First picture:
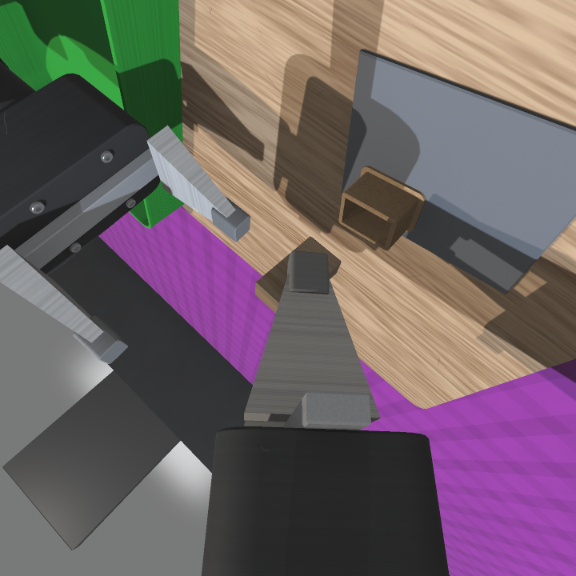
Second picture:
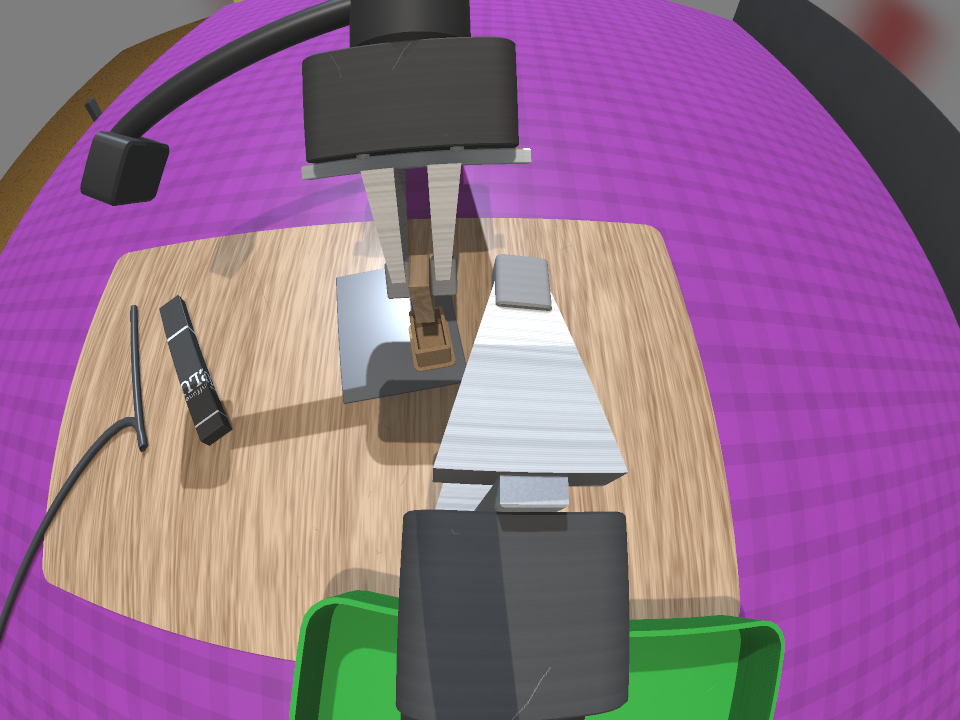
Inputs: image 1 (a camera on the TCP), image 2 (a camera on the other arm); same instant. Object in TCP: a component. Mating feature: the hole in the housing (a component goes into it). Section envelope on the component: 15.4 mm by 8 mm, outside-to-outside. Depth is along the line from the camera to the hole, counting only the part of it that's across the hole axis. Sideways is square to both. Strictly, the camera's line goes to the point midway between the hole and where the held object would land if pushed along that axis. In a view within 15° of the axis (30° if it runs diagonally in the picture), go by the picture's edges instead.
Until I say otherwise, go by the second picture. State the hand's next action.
Twist the component 9° counterclockwise, as seen from its rear end. Shift the component 2.6 mm to the far side. Then push it straight in.
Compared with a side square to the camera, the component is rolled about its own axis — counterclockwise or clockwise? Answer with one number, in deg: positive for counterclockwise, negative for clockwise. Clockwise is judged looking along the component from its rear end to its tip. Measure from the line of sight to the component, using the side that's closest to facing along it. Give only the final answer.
-10
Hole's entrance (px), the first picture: (365, 222)
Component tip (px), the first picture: (324, 253)
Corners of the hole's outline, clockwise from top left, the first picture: (345, 197), (391, 223), (384, 247), (341, 222)
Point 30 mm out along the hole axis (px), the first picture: (318, 269)
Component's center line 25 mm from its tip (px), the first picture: (279, 294)
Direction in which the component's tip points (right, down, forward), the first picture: [0.68, -0.61, 0.41]
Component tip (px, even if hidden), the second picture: (426, 308)
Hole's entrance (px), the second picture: (429, 328)
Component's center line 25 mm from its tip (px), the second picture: (419, 276)
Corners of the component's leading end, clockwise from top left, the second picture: (419, 295), (433, 295), (433, 321), (418, 322)
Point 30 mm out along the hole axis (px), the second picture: (424, 294)
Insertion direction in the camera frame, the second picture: [-0.03, 0.43, 0.90]
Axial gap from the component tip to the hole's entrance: 22.7 mm
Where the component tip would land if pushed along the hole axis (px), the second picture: (429, 333)
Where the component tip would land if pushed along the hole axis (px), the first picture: (359, 219)
